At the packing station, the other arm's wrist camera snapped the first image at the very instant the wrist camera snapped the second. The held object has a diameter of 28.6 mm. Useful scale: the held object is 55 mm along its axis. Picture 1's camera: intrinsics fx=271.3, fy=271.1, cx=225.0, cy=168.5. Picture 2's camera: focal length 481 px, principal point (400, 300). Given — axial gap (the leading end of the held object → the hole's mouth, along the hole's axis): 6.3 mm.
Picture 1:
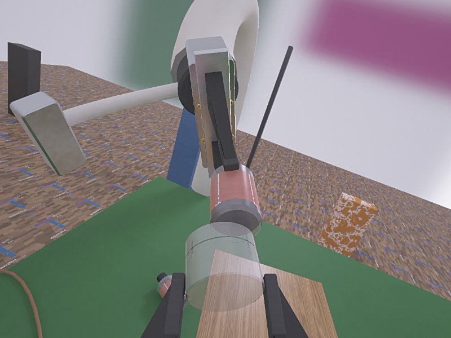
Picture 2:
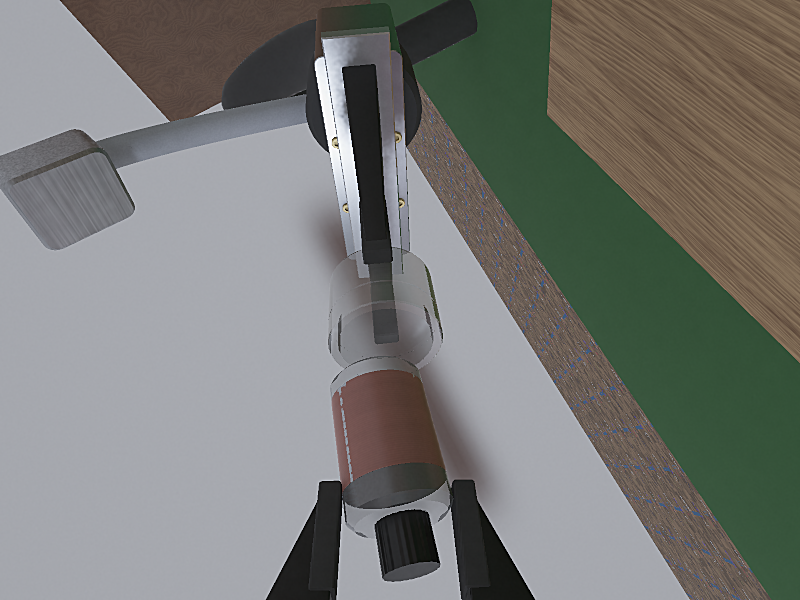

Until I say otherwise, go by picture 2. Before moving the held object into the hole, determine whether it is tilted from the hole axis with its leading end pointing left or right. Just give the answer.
Left
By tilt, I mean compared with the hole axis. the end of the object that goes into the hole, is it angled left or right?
left
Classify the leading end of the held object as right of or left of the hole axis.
Left
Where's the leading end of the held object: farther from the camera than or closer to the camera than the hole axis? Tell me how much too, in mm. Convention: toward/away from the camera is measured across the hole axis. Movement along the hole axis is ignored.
10 mm farther
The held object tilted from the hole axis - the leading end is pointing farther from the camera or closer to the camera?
Closer
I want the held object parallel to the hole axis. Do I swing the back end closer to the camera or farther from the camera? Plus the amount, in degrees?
5° closer
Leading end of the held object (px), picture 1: (236, 227)
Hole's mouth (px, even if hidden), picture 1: (219, 243)
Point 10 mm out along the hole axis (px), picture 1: (218, 228)
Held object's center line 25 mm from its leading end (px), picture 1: (233, 197)
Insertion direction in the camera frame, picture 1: [0.11, 0.64, -0.76]
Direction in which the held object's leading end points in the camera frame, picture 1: [0.03, 0.56, -0.83]
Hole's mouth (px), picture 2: (386, 343)
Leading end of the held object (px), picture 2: (374, 379)
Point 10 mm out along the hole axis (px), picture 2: (388, 368)
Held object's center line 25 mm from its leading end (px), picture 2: (389, 453)
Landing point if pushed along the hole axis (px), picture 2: (373, 364)
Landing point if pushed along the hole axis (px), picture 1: (238, 236)
